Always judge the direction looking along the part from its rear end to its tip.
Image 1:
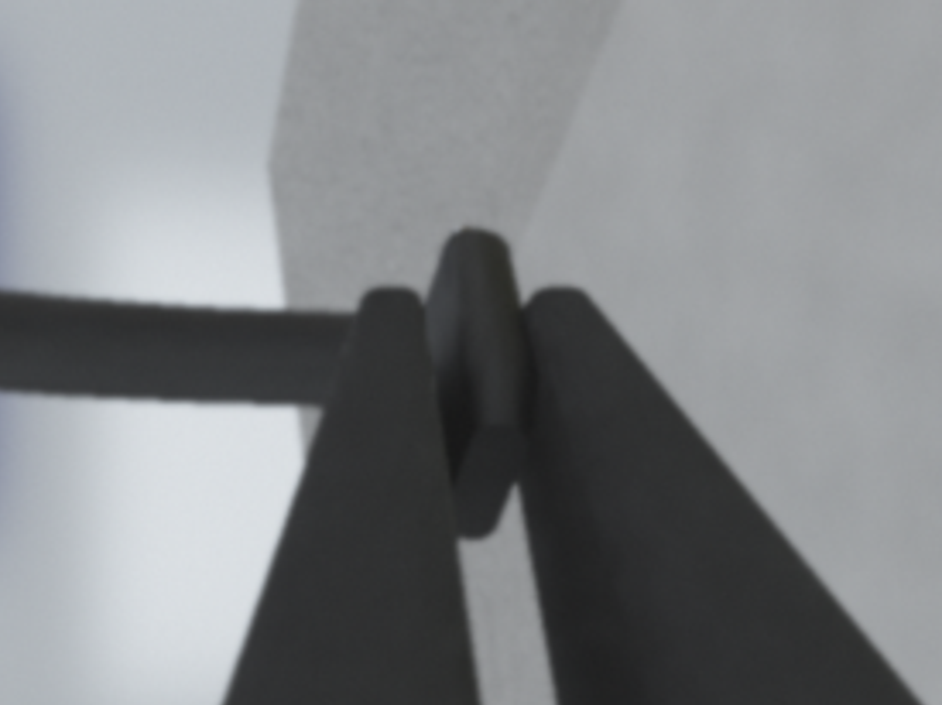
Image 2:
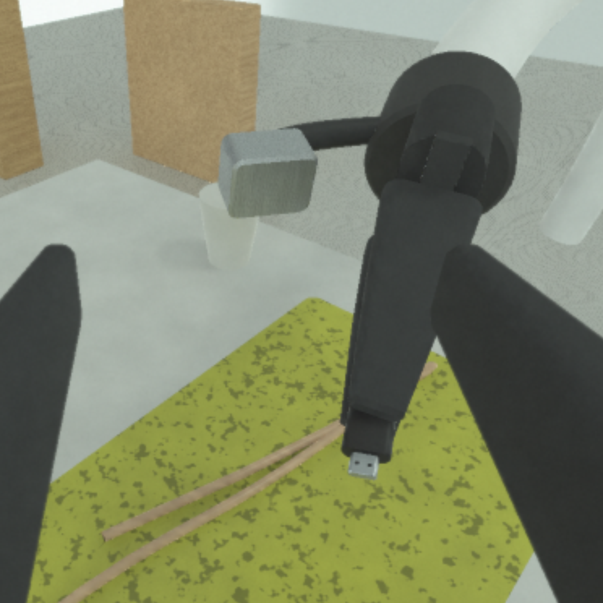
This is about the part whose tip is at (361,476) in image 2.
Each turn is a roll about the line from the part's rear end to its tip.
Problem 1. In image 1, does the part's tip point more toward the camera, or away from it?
Away
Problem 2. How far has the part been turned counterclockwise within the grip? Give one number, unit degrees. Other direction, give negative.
-14
